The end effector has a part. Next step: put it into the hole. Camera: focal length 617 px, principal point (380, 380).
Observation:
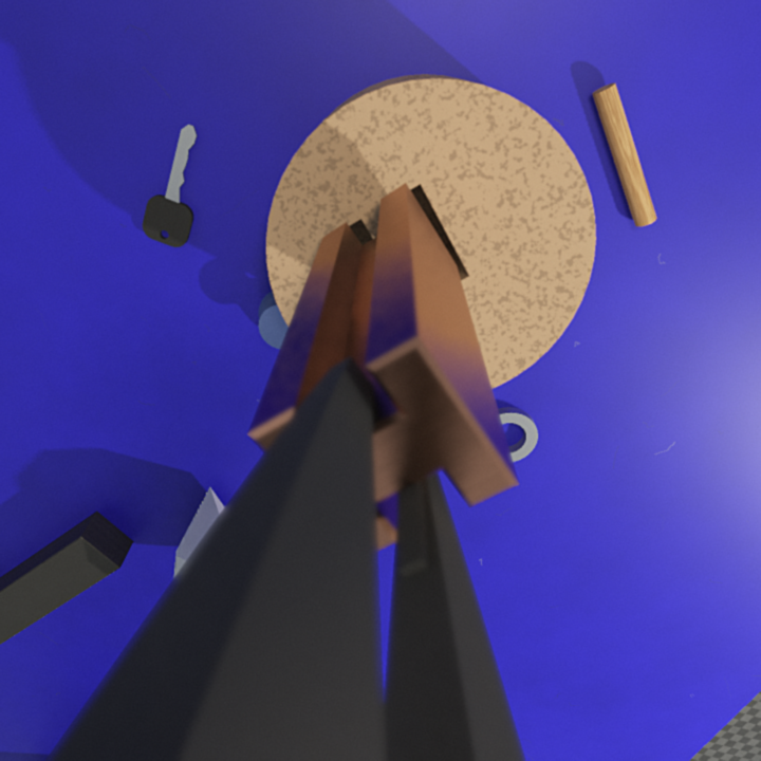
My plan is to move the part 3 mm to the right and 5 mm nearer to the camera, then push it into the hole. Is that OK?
Not yet. That move goes the wrong way. Twist the part 3 degrees clockwise, as seen from its rear end. Move the part 3 mm to the right and 5 mm further from the camera. Then push it straight in.
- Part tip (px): (390, 250)
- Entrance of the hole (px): (399, 257)
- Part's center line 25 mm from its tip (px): (389, 274)
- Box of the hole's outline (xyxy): [332, 189, 464, 319]
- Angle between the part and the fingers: 0 degrees
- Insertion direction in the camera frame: [0.00, -0.46, 0.89]
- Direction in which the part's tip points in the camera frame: [0.02, -0.47, 0.88]
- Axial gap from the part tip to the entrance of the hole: 9 mm
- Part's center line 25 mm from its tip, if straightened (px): (391, 273)
